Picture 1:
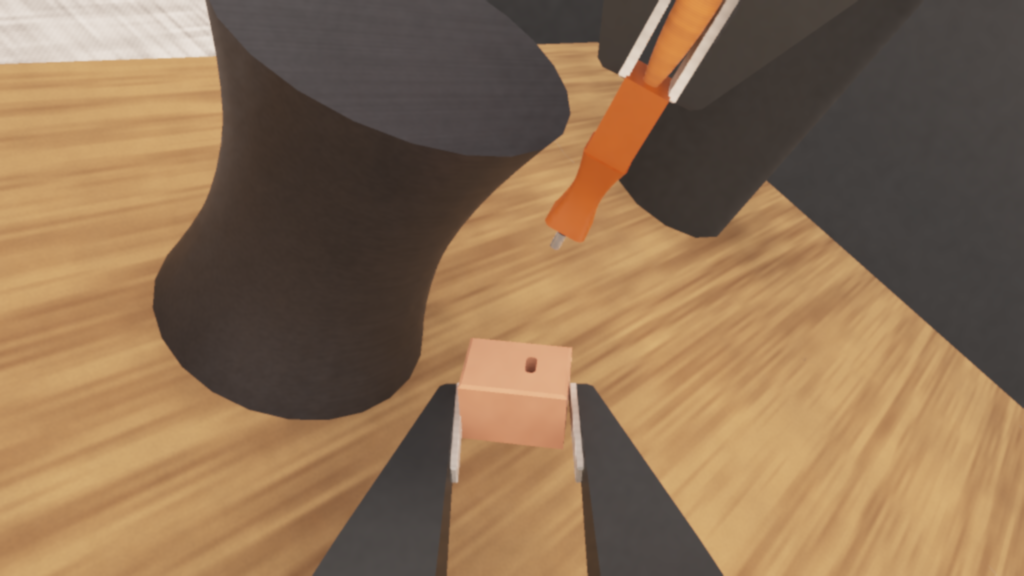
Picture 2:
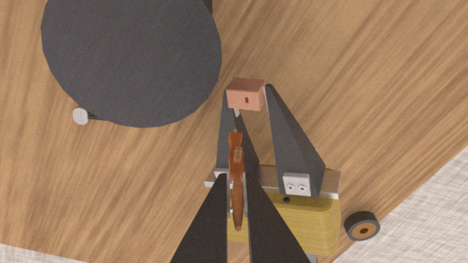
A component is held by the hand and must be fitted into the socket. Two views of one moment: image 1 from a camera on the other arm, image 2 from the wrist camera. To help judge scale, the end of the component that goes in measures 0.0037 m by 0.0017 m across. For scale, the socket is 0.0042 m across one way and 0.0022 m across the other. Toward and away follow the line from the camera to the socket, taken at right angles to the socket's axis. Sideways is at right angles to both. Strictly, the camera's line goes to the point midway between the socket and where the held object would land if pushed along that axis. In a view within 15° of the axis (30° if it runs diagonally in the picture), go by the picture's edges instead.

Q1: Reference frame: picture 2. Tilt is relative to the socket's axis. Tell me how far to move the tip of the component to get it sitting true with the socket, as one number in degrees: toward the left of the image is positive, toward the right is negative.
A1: -20°

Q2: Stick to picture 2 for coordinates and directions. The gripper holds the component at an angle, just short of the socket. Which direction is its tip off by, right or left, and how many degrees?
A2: Left, 20 degrees

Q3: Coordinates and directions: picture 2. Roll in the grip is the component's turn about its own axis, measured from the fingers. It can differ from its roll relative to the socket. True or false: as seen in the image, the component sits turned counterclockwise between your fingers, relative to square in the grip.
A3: False

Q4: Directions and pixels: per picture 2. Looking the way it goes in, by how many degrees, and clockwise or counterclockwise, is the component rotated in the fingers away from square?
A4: It's rotated 6° clockwise away from square.

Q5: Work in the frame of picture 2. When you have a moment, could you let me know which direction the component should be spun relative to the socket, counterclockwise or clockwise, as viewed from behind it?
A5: Counterclockwise

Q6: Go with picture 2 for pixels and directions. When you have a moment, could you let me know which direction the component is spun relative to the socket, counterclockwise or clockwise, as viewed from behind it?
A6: Clockwise

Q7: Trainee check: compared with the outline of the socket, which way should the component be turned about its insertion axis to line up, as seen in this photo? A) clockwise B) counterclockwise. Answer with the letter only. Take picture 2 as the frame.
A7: B

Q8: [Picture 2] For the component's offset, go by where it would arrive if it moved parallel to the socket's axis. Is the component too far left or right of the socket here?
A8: right
